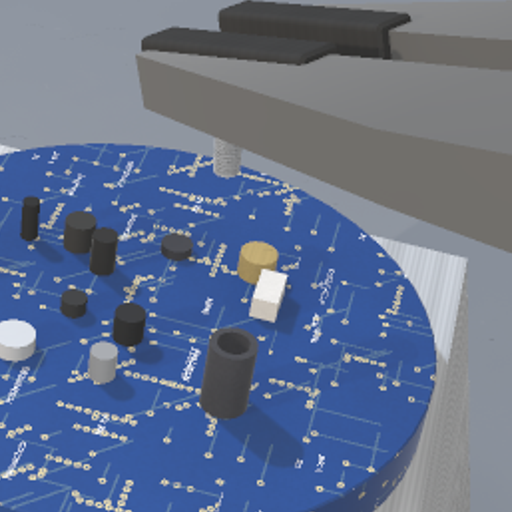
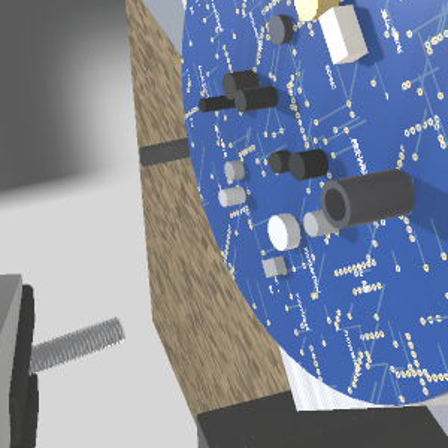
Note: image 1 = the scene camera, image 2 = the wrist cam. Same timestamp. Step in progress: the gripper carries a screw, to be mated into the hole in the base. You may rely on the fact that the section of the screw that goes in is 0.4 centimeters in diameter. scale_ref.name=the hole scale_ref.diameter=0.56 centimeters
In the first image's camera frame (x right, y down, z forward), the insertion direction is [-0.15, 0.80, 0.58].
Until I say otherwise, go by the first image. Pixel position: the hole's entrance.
(233, 343)
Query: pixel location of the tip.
(226, 169)
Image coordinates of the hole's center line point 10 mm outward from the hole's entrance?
(242, 295)
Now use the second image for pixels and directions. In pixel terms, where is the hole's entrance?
(335, 204)
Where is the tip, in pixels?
(120, 329)
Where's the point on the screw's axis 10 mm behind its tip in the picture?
(58, 350)
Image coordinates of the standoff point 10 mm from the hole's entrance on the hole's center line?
(283, 215)
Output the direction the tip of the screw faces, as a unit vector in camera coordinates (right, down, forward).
[0.92, -0.24, 0.33]
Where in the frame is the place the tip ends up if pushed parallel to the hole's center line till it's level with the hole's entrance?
(341, 276)
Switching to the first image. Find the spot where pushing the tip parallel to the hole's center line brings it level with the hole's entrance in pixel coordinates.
(192, 380)
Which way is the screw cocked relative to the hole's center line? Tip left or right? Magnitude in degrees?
4° right
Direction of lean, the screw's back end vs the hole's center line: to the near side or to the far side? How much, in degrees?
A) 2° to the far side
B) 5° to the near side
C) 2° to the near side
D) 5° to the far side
B
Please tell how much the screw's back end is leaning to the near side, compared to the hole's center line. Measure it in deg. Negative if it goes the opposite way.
5
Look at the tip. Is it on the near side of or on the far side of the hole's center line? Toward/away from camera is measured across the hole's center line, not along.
Near side
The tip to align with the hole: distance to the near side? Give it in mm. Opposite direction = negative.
-10.7
